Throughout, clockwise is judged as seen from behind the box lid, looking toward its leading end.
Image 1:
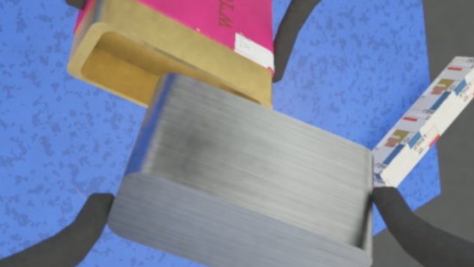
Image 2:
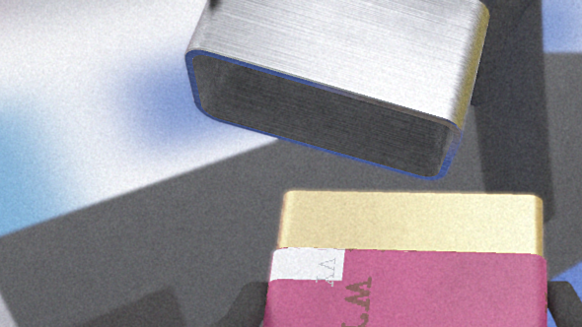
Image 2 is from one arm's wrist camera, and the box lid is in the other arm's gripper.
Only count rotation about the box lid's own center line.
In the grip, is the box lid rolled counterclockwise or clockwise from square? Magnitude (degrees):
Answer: 22.1° clockwise
